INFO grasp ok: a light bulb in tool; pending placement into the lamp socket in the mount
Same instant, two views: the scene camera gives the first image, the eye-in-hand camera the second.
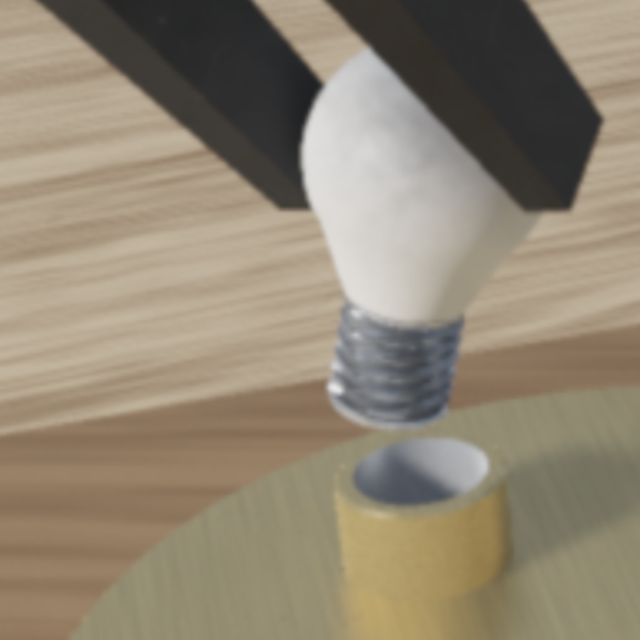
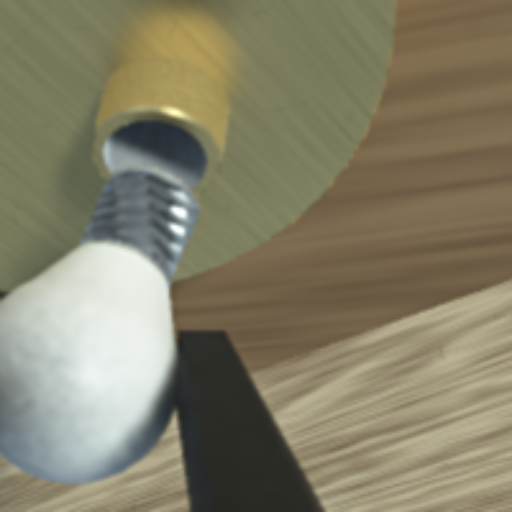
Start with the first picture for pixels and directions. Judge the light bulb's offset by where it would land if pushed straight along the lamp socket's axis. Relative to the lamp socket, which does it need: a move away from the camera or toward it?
away
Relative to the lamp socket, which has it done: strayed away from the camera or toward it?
toward
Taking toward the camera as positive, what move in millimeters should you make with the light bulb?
-1 mm
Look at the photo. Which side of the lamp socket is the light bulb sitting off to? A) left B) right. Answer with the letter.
A
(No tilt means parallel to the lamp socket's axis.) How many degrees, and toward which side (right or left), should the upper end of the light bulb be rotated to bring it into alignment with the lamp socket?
14° to the left
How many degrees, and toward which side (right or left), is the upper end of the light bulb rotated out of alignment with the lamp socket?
14° to the right
